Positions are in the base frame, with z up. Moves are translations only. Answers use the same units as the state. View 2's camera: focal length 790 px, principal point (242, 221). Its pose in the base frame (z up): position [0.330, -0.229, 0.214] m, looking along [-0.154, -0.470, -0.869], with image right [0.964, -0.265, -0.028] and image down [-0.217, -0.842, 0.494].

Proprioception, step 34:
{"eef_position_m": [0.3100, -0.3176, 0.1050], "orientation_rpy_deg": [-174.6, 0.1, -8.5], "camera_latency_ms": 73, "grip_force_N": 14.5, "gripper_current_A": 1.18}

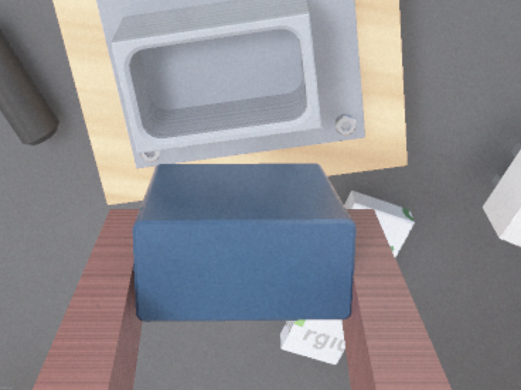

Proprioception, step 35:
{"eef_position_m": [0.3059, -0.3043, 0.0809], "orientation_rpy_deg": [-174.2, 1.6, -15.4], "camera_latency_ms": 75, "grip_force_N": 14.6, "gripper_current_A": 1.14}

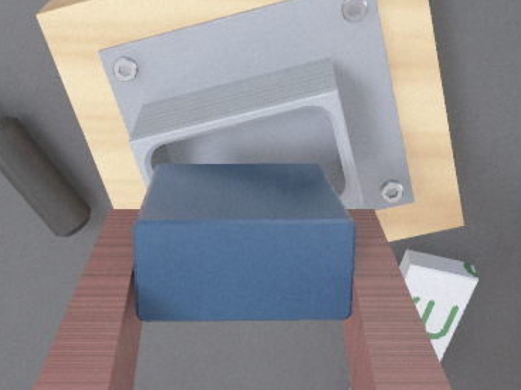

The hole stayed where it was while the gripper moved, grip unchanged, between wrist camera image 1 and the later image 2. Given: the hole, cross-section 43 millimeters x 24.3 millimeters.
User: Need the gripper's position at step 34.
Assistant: [0.3100, -0.3176, 0.1050]
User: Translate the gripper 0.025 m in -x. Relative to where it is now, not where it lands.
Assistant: [-0.0250, 0.0000, 0.0000]
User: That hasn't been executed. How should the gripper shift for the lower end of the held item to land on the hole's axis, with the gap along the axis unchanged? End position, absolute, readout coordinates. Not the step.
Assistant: [0.3080, -0.3041, 0.0809]
